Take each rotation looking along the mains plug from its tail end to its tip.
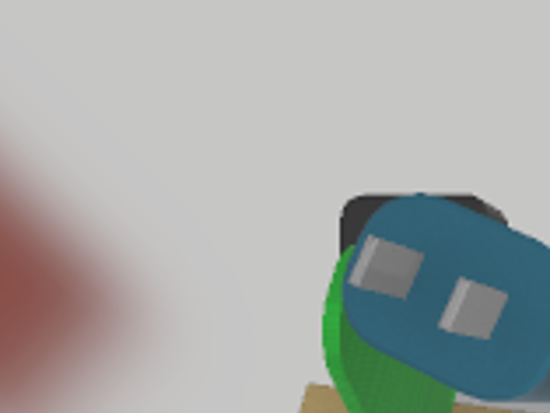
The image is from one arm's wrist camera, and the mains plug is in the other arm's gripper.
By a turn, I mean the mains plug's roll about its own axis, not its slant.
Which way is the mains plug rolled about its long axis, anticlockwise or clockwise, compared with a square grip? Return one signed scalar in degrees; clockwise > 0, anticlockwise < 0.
-19
